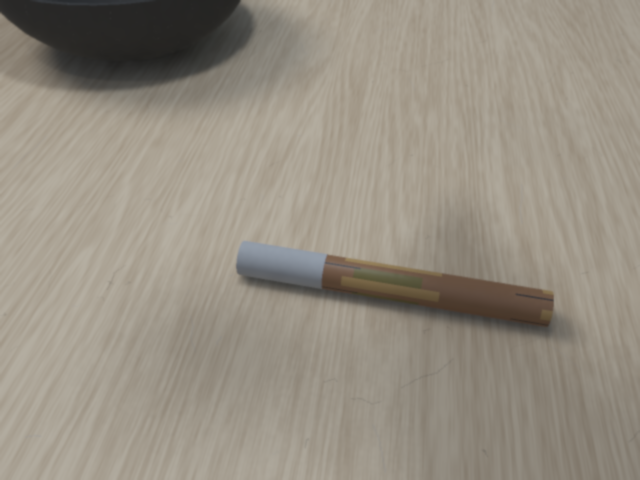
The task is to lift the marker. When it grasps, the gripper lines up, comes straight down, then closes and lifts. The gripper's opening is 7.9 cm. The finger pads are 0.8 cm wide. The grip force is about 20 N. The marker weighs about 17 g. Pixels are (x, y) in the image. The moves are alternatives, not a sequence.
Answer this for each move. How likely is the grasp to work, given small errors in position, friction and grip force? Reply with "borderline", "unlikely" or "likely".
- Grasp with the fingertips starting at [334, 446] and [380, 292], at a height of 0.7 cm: unlikely
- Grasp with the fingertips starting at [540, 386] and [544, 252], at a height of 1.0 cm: borderline
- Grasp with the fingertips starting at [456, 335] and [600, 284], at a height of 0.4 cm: unlikely
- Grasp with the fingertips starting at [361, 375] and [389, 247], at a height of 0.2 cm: likely
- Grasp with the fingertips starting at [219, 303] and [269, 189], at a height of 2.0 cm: unlikely
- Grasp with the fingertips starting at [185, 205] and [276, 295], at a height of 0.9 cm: unlikely
